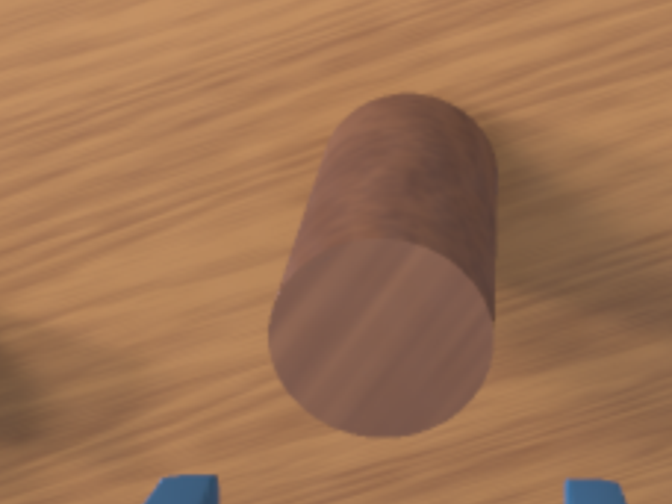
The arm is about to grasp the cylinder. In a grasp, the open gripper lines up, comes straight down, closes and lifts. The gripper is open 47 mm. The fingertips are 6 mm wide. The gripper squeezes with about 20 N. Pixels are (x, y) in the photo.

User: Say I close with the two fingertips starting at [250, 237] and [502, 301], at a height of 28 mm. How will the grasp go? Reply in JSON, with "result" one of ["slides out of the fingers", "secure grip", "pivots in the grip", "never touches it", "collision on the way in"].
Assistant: {"result": "secure grip"}
